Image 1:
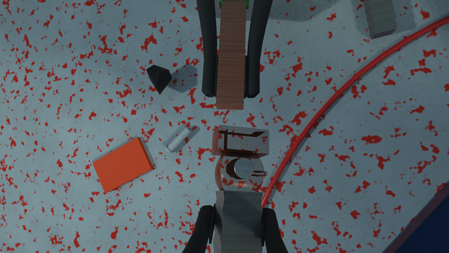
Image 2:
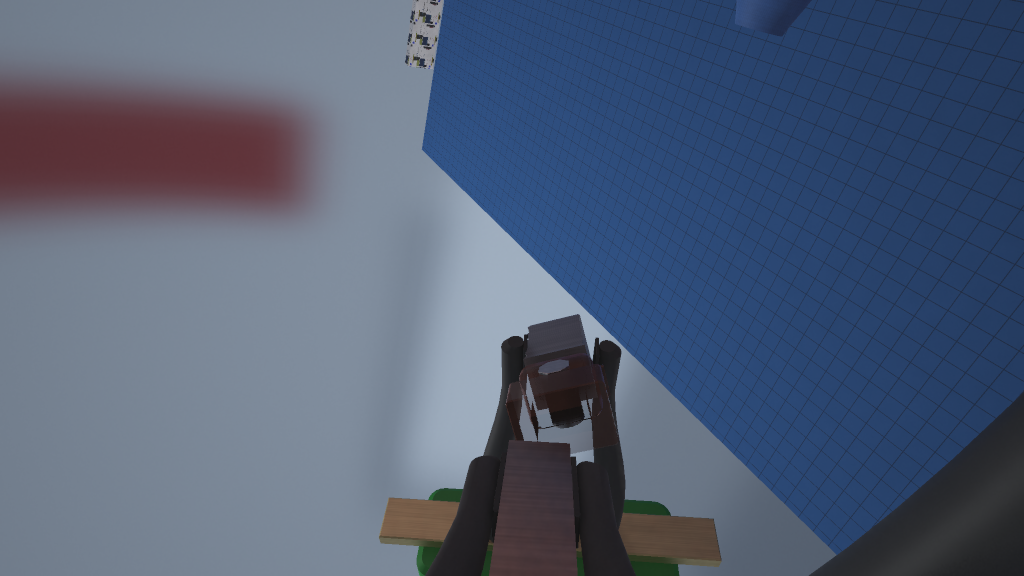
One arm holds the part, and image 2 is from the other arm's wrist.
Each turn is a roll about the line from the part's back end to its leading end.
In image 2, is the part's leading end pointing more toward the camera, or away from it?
toward
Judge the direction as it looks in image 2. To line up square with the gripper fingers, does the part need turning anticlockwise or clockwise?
clockwise
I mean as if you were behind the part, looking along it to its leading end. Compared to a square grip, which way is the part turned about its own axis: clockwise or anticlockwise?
clockwise
